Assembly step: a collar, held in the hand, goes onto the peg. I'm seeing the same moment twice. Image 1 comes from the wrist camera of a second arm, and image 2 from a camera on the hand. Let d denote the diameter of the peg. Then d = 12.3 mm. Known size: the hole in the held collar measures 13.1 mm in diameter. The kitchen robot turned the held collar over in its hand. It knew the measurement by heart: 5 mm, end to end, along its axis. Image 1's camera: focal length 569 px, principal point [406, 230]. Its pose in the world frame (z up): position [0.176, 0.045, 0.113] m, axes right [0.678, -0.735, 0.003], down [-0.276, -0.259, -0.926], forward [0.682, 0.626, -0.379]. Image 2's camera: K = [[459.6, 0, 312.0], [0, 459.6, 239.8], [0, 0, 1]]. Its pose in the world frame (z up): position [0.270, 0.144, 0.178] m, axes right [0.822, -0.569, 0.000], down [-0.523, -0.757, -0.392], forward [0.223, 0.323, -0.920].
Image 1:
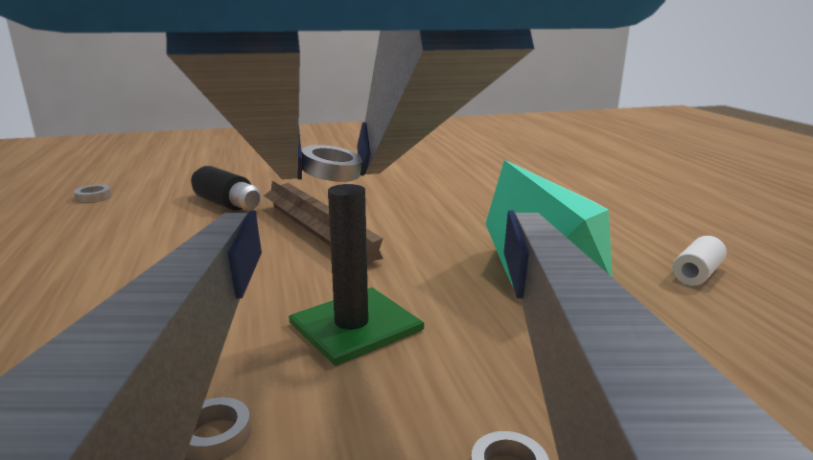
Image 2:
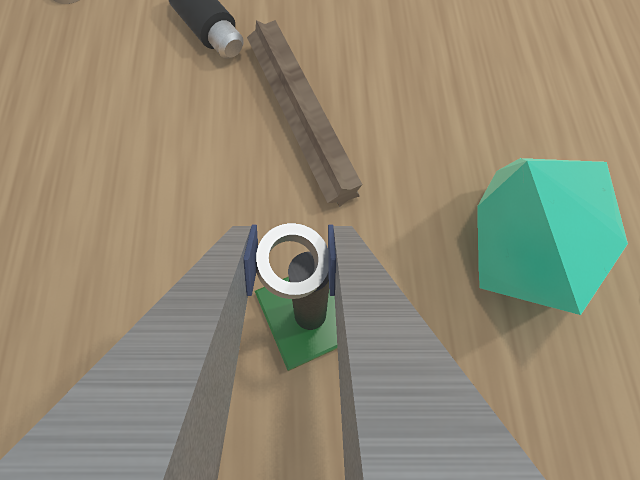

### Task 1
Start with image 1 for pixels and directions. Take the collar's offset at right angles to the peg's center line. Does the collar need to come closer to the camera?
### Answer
No.
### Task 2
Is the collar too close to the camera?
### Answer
Yes.
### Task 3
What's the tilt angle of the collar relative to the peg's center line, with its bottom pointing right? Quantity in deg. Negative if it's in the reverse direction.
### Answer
-10.8
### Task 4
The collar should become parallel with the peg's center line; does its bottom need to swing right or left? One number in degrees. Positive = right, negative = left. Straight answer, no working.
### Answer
10.8
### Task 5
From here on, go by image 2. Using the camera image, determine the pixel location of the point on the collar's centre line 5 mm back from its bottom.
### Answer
[293, 258]
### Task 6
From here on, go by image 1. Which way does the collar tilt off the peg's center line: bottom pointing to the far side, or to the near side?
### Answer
Far side
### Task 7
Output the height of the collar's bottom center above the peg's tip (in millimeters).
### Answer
6.7
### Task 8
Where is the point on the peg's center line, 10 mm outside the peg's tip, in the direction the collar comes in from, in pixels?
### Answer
[345, 160]
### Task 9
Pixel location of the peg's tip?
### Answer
[346, 189]
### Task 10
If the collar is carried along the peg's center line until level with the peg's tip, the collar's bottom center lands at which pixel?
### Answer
[331, 190]
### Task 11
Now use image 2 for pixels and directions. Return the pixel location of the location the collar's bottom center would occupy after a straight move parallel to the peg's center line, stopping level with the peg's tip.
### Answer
[291, 272]
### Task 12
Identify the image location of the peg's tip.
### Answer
[309, 271]
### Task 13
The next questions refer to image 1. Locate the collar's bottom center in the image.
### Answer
[330, 170]
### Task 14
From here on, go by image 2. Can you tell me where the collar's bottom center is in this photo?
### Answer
[290, 264]
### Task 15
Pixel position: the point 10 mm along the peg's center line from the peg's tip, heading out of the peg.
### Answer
[309, 259]
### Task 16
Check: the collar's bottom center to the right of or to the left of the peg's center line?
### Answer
Left
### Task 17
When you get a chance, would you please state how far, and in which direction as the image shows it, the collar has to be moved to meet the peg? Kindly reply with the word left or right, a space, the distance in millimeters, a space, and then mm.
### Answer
right 5.0 mm
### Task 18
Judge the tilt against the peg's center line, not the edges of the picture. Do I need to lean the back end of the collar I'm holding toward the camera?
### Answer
No.
